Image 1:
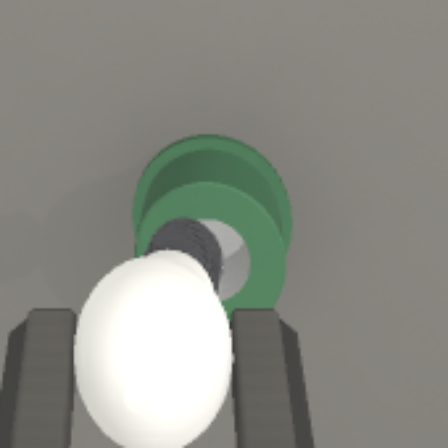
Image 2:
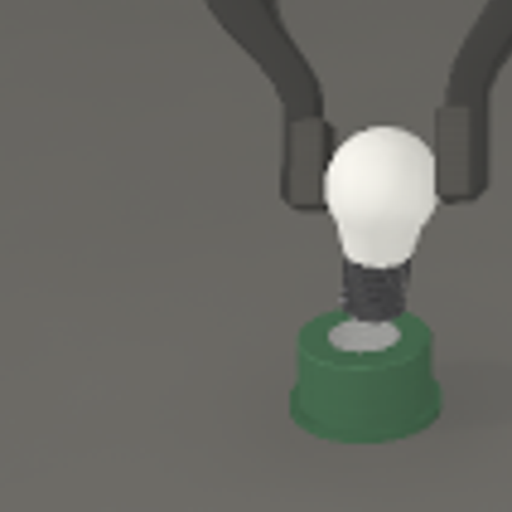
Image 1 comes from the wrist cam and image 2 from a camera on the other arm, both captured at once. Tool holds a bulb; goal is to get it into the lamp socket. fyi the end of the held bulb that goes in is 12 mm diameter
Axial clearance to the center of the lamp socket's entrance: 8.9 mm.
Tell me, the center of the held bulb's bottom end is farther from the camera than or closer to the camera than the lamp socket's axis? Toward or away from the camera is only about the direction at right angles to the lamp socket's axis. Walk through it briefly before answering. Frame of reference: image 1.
Image 1: leading end at (186, 256), lamp socket at (209, 260)
Image 2: leading end at (373, 306), lamp socket at (363, 335)
Let g be the gap along the axis, d the offset away from image 1's camera, and s the offset to the right in image 1
s ≈ -3.7 mm
In image 1 it looks -0.2 mm out along the axis: 0.5 g + 0.87 d + 0.02 s = -0.2
In image 2 it looks 5.1 mm out along the axis: 0.89 g + 0.44 d + 0.14 s = 5.1
Solving: g = 8.9 mm, d = -5.3 mm
Final answer: closer
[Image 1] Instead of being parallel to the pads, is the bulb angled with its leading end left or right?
right
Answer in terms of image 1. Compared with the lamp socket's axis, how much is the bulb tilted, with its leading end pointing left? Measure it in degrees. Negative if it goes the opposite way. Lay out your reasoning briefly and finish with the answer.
Leading end at (186, 256)
30 mm back along its center line: (143, 376)
If it were straight, that would be at (170, 409)
The difference has a component of 29.7 px left
At about 8.8 px/mm, that's 29.7 / 8.8 = 3.4 mm
Its back end leans asin(3.4 / 30) = 7° that way, so its leading end points right
Final answer: -7
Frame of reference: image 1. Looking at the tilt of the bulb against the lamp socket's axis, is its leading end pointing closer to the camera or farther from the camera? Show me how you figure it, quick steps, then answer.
If it were straight, the bulb would be seen about 30° from end-on
It's seen about 25° from end-on
Its back end leans 30 - 25 = 5° closer to the camera, so its leading end points farther from the camera
Final answer: farther
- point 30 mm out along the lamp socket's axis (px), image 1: (202, 400)
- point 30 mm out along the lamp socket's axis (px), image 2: (359, 183)
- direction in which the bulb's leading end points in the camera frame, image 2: [0.06, 0.77, 0.63]
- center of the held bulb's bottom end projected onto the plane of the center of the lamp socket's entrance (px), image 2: (374, 350)
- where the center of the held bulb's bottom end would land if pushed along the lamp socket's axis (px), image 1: (189, 225)
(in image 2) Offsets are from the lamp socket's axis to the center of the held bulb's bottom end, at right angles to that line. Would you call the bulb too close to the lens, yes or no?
Yes
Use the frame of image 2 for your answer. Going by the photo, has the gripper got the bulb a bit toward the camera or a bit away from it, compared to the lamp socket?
A bit toward the camera, 6.1 mm.
